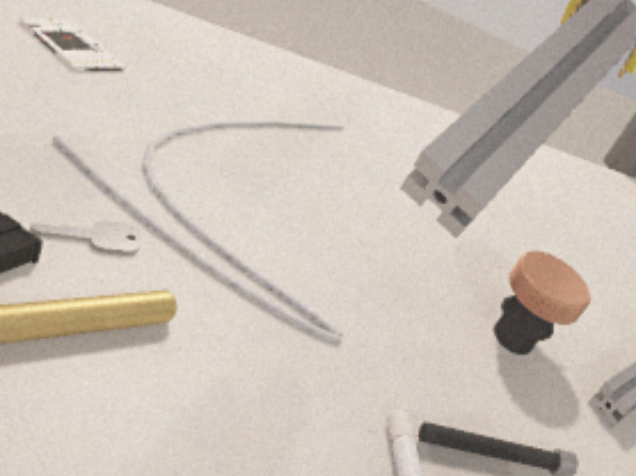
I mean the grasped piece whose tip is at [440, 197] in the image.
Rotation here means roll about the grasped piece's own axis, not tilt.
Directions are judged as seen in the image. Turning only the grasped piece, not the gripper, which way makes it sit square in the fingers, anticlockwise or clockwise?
anticlockwise
